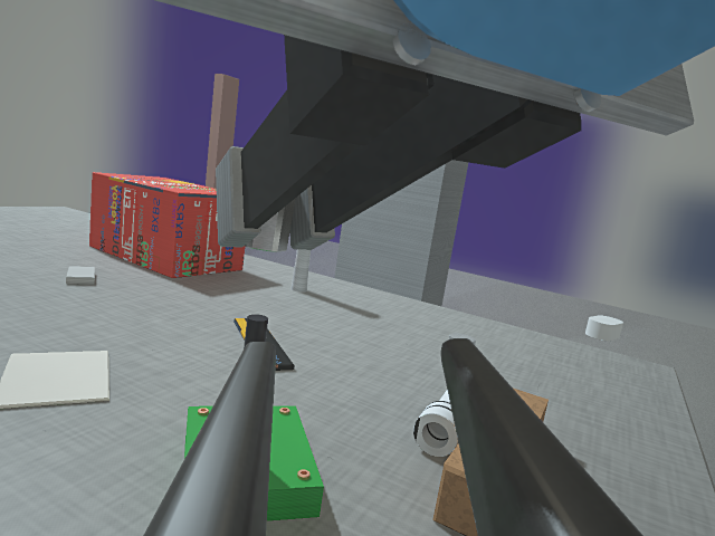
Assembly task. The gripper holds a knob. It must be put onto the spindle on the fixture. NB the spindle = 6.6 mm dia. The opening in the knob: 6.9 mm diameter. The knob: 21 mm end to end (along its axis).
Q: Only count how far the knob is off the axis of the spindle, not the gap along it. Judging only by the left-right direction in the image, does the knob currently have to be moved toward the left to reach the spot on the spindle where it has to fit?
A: No
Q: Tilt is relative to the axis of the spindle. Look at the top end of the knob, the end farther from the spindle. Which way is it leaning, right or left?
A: Right
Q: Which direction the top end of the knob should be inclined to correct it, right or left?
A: It should be inclined to the left.
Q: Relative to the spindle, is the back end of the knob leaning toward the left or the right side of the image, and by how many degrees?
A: Toward the right side, 2.8 degrees
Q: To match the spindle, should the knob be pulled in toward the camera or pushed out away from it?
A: Pulled in
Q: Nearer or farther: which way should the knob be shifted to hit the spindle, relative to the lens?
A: Nearer
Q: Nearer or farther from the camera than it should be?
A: farther
